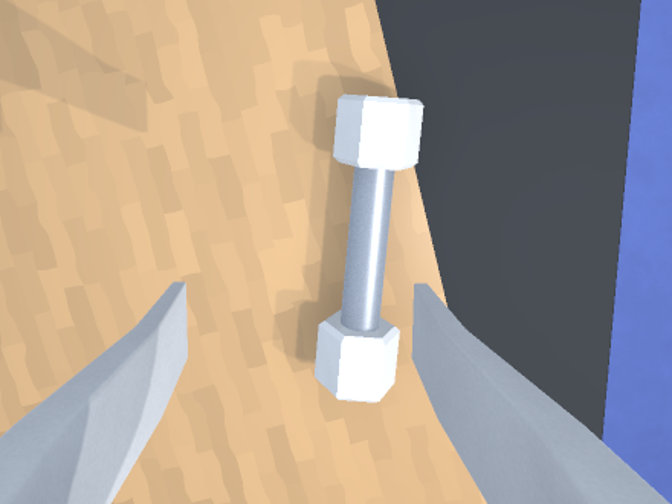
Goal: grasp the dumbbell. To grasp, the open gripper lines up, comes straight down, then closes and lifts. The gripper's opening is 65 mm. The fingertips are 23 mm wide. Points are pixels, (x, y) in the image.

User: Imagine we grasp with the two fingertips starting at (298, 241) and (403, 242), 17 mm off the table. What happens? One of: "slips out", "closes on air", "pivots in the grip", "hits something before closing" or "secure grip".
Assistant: secure grip
